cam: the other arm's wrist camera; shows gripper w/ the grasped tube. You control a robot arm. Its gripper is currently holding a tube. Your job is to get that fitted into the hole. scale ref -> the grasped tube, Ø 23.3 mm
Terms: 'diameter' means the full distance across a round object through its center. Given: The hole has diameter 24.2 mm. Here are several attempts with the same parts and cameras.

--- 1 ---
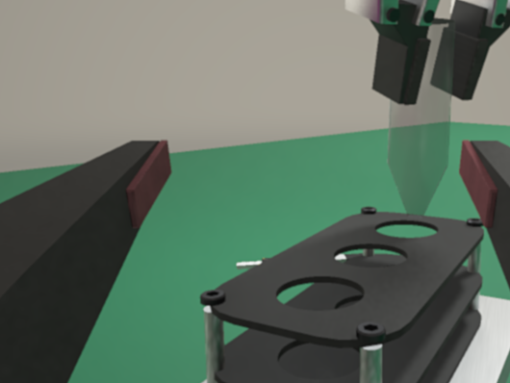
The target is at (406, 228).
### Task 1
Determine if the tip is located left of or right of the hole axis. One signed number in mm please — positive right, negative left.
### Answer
3.3
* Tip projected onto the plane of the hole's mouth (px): (415, 223)

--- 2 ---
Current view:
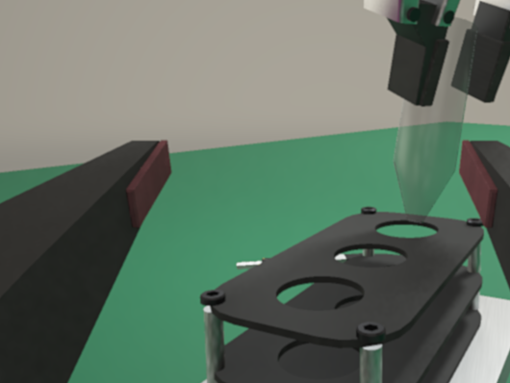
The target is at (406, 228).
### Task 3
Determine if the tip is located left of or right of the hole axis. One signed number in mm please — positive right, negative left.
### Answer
3.1
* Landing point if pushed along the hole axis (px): (414, 231)

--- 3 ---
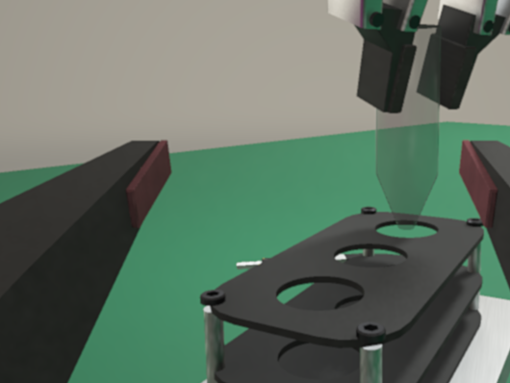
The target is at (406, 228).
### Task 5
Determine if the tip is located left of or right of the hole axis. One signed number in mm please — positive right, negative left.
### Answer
-0.1
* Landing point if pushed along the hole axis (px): (406, 228)

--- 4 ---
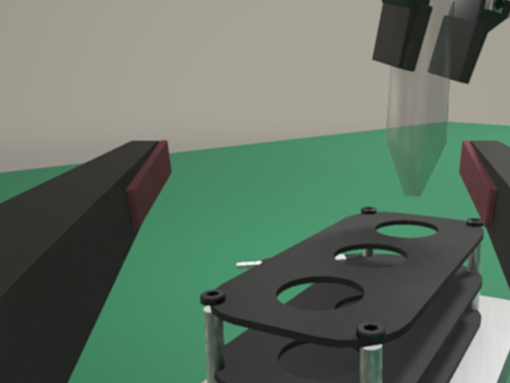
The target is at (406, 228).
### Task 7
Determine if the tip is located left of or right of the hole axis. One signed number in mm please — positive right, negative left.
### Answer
2.1
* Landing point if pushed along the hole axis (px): (412, 226)

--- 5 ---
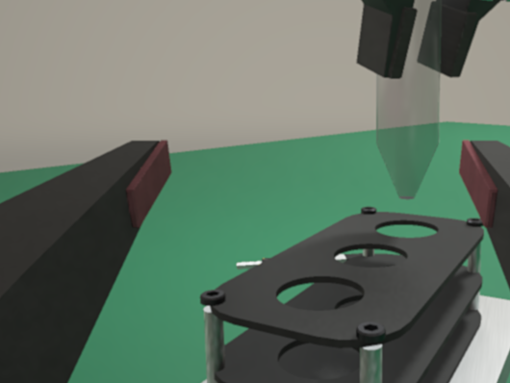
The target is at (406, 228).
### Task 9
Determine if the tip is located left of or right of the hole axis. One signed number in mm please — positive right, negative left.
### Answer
0.0
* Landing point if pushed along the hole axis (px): (406, 228)

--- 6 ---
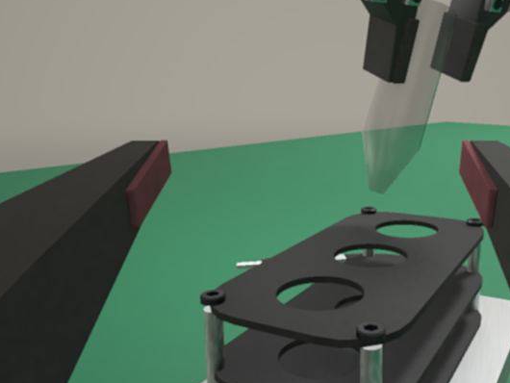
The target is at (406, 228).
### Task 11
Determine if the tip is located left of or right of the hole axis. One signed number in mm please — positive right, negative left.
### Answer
-11.7
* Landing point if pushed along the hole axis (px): (376, 224)

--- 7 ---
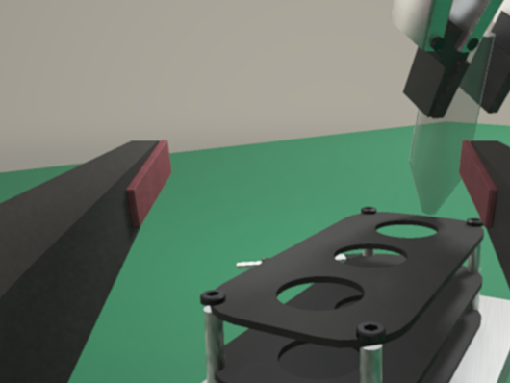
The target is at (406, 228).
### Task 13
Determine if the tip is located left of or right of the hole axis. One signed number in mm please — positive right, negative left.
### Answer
8.8
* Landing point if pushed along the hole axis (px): (428, 214)

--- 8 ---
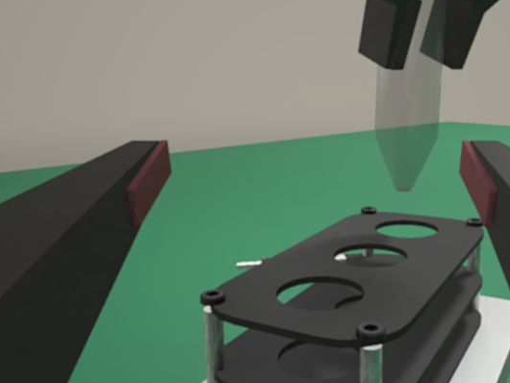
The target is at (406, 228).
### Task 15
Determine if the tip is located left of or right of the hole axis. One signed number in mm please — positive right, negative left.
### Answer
-1.3
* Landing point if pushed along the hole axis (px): (402, 229)
